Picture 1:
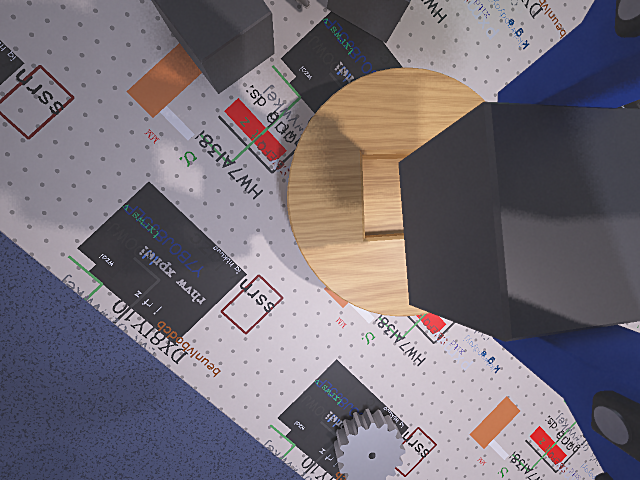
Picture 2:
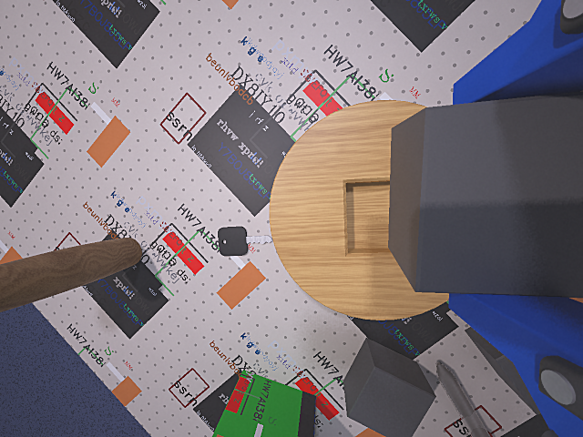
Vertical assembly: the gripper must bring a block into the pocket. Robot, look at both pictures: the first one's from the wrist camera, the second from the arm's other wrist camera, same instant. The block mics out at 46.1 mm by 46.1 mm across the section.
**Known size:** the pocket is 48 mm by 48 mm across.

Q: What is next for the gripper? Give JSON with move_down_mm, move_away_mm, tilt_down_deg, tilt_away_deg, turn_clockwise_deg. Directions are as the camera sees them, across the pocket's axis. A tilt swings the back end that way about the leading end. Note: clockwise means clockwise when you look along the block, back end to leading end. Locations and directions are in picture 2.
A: {"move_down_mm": 18.0, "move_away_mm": -6.4, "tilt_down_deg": -8, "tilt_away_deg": 2, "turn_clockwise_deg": 0}
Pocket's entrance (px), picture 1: (404, 194)
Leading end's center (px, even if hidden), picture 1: (464, 229)
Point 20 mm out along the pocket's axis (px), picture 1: (422, 191)
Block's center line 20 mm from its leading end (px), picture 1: (519, 223)
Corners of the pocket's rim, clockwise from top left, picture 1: (363, 153), (442, 151), (442, 233), (366, 238)
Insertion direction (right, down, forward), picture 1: [-0.13, -0.09, 0.99]
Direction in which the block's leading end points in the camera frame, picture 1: [-0.18, 0.05, 0.98]
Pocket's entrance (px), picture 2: (384, 217)
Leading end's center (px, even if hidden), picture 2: (454, 188)
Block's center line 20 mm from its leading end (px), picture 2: (488, 195)
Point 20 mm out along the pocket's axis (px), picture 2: (393, 220)
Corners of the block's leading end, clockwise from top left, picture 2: (393, 130), (535, 118), (515, 244), (389, 244)
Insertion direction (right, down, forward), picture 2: [0.14, -0.10, 0.99]
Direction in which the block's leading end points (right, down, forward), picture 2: [0.18, -0.23, 0.96]
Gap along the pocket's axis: 64.6 mm
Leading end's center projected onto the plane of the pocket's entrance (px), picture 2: (399, 191)
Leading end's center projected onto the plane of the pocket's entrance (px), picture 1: (389, 223)
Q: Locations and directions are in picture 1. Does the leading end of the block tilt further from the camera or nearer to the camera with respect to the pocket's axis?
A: Nearer
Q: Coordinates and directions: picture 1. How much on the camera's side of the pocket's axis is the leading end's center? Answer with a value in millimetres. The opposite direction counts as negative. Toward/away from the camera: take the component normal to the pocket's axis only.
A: 9.7
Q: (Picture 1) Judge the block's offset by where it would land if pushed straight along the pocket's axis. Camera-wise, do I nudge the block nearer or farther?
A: farther
